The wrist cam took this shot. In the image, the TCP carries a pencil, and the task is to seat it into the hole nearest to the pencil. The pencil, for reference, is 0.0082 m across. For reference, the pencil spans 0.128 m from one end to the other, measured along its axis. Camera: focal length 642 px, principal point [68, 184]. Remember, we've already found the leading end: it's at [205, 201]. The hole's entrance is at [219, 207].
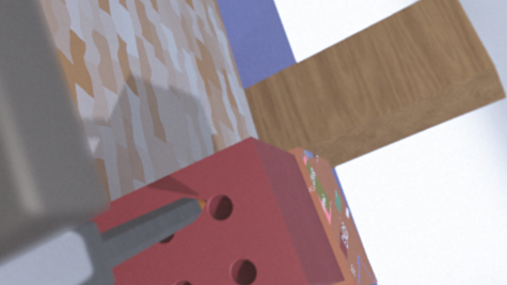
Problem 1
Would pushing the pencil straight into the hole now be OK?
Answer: Not yet. Swing the pencil's tail end 10 degrees up in the image and 11 degrees away from the camera, pivoting on its leading end. Shift the pencil 1 mm down in the image and 3 mm toward the camera. Then slide it straight in.
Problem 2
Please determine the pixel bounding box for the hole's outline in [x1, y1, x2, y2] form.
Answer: [207, 194, 232, 220]
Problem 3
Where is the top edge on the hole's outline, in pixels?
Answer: [222, 194]
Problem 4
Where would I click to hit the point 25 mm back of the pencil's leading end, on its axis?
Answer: [183, 212]
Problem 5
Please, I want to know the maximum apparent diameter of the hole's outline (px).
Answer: 26
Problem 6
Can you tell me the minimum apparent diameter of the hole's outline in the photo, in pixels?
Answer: 24
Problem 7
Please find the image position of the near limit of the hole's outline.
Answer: [231, 209]
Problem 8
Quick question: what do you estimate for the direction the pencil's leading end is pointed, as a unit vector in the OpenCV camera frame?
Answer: [0.46, -0.11, 0.88]
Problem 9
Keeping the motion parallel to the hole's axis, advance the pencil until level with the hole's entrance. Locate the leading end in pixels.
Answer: [211, 202]
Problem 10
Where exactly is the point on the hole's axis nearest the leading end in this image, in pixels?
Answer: [214, 206]
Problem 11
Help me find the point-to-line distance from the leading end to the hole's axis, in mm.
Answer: 4
